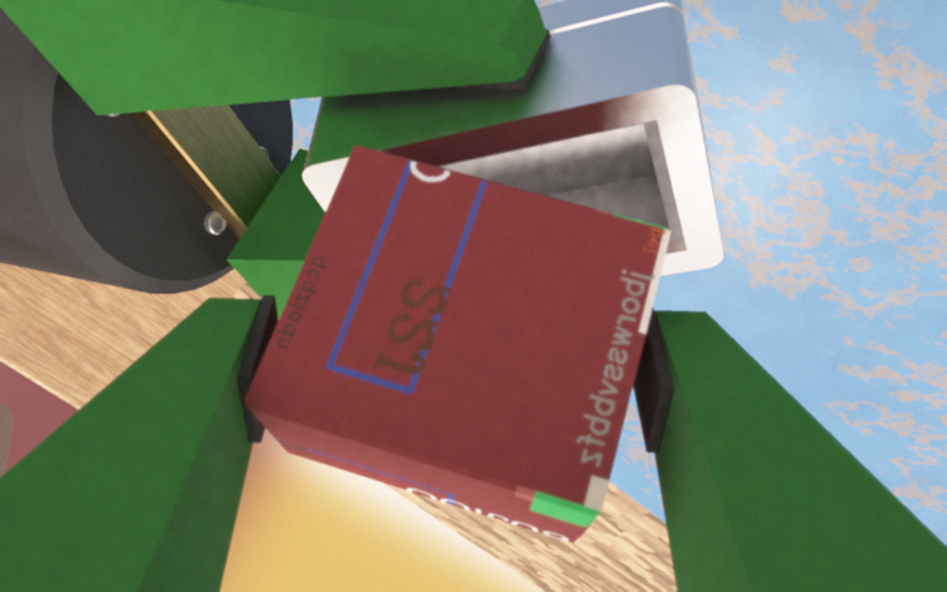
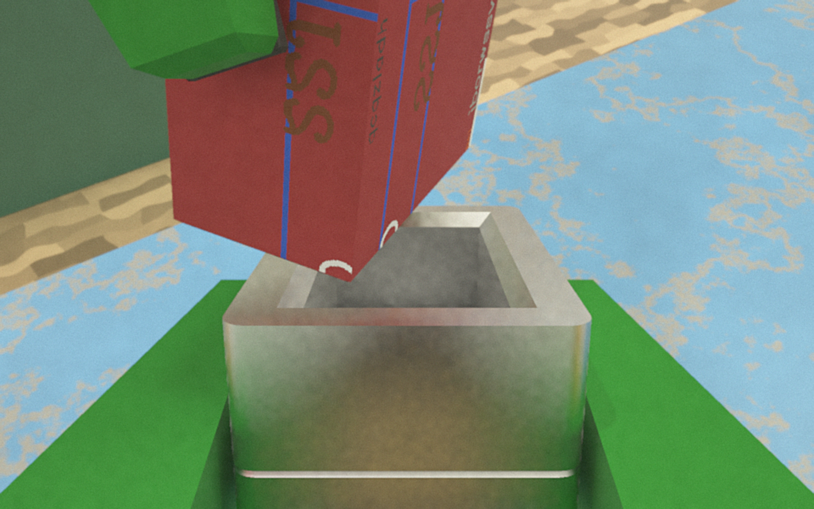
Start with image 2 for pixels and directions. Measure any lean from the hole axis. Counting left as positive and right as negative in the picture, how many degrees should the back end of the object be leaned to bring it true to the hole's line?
6°
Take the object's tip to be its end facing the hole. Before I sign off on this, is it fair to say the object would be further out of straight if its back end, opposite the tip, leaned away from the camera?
No
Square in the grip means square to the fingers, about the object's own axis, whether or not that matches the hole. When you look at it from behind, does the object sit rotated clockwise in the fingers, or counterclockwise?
counterclockwise
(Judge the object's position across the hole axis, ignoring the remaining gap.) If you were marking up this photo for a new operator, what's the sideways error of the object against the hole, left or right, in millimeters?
Left, 9 mm
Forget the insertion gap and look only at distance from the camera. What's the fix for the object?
Move it toward the camera.
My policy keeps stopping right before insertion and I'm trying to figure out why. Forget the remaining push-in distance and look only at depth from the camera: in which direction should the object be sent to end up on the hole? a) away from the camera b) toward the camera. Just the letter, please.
b
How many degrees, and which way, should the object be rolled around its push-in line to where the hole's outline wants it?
22° counterclockwise.
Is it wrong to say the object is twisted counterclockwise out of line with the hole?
Yes
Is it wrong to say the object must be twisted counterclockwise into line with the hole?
No
